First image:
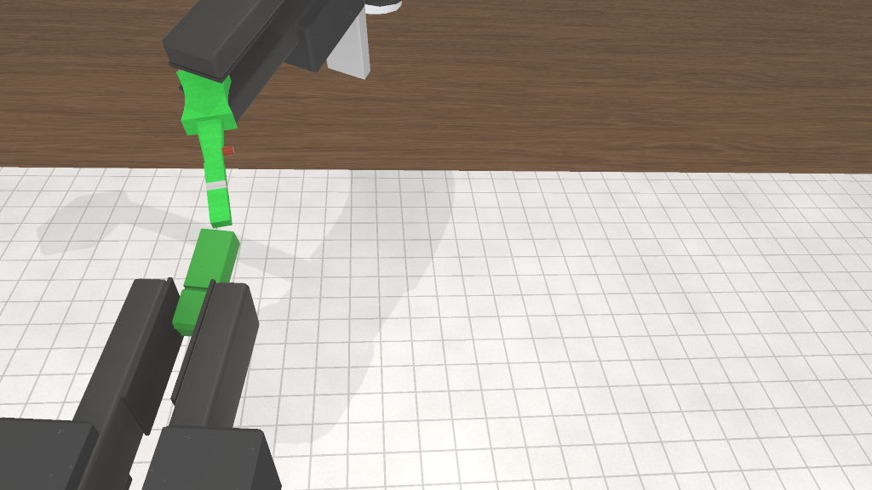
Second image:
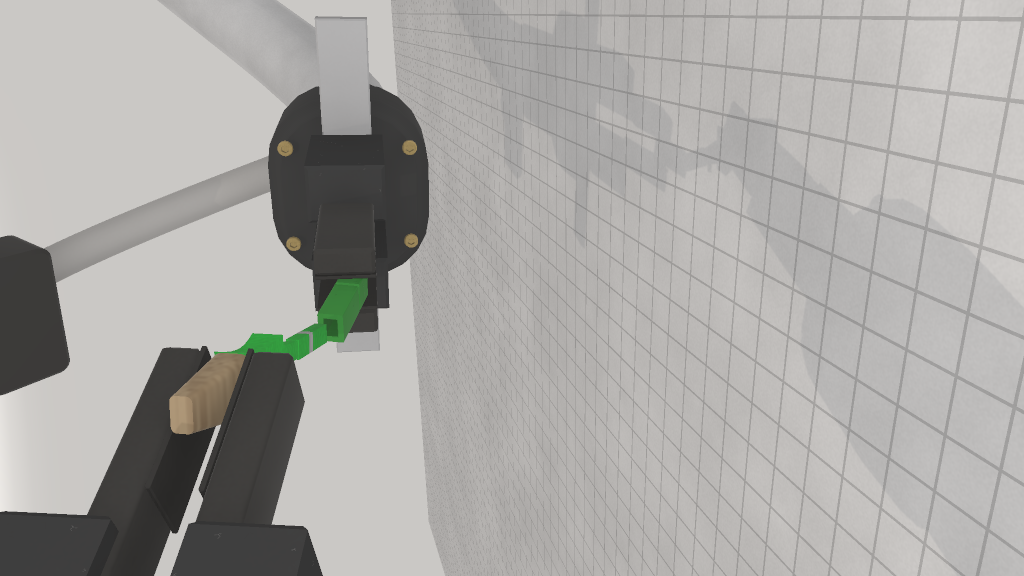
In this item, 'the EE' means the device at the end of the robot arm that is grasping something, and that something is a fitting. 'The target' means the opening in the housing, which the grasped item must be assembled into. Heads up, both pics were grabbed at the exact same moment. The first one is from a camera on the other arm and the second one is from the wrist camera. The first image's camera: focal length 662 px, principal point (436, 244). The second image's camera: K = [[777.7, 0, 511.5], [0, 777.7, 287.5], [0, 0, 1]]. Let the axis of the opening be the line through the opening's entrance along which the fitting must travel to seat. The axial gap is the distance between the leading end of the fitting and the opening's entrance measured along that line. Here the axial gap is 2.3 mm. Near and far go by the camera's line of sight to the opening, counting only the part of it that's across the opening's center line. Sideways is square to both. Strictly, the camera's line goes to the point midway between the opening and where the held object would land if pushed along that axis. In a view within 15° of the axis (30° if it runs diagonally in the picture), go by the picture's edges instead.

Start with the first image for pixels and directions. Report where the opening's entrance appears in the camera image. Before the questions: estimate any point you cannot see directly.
(220, 236)
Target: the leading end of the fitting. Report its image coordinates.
(221, 224)
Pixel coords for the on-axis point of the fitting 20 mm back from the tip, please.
(213, 151)
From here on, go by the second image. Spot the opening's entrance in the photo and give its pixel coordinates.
(330, 328)
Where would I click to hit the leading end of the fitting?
(321, 332)
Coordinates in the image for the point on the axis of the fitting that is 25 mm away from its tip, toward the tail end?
(275, 359)
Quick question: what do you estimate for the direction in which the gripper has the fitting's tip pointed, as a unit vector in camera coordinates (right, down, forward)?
[0.14, -0.17, 0.98]
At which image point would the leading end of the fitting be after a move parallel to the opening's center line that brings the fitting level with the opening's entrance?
(324, 327)
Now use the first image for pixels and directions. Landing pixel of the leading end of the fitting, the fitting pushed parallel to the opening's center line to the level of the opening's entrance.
(218, 232)
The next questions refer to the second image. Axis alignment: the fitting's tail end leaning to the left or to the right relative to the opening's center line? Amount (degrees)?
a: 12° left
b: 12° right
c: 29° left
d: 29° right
a
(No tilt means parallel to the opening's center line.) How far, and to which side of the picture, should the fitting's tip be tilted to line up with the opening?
12° to the left
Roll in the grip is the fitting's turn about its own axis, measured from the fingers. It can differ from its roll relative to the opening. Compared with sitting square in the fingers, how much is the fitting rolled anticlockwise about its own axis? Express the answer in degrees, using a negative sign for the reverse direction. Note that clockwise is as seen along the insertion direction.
2
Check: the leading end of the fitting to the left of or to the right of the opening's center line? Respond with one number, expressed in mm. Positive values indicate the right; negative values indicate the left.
-1
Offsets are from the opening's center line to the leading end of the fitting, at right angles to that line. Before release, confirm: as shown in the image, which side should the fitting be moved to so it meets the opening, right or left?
Right
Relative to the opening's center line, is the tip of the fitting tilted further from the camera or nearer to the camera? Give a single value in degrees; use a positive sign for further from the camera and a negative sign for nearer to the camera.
15
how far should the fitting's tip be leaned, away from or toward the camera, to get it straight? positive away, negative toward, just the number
-15°
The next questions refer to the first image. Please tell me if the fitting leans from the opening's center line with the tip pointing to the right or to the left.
Right
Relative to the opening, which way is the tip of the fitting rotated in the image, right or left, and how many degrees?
Right, 19 degrees
